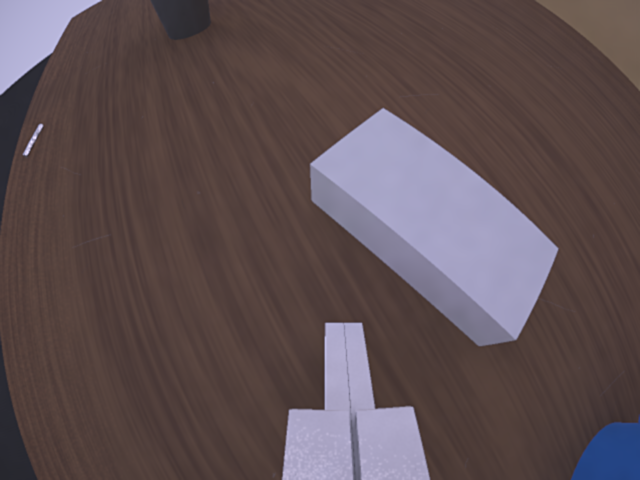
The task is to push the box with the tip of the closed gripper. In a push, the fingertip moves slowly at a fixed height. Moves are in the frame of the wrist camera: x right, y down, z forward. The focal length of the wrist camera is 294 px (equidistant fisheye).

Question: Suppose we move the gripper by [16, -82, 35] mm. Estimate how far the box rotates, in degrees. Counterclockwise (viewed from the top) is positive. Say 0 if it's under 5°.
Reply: -30

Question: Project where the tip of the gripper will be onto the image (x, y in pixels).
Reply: [365, 168]

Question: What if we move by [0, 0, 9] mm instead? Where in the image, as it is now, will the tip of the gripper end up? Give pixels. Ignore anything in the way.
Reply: [341, 329]

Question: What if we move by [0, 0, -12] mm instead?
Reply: [344, 344]
